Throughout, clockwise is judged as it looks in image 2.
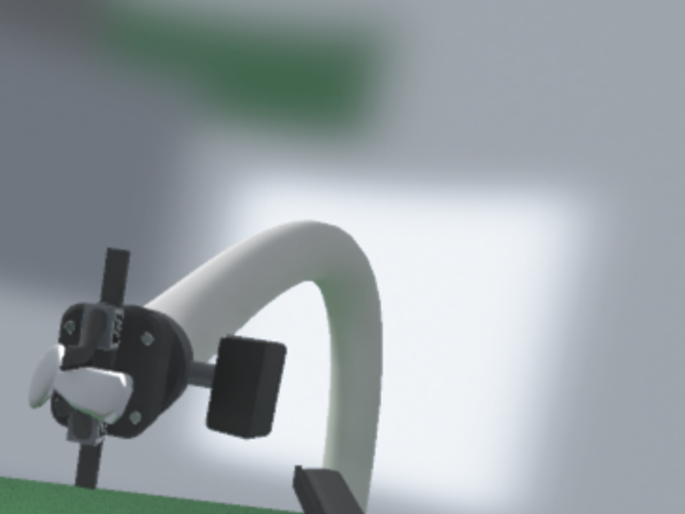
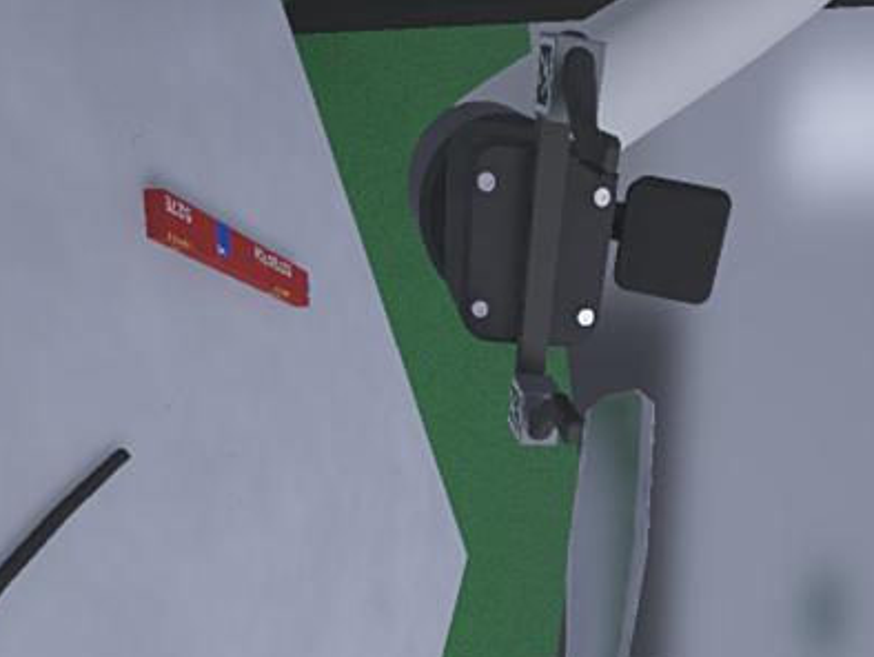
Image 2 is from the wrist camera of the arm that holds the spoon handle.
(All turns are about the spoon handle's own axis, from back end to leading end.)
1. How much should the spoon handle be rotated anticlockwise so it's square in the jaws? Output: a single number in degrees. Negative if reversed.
-17
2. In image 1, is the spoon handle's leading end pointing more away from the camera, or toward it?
Toward
